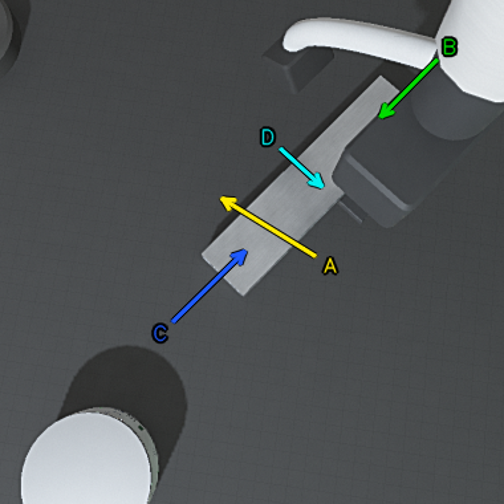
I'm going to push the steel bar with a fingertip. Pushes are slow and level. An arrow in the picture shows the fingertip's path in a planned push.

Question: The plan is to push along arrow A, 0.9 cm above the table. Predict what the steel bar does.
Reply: It slides, and turns clockwise by about 35° (seen from above).

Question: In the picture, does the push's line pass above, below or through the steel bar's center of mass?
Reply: Below it

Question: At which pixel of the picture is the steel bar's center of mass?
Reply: (313, 184)

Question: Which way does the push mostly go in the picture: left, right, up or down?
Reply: left

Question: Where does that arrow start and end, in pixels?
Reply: From (314, 255) to (222, 199)
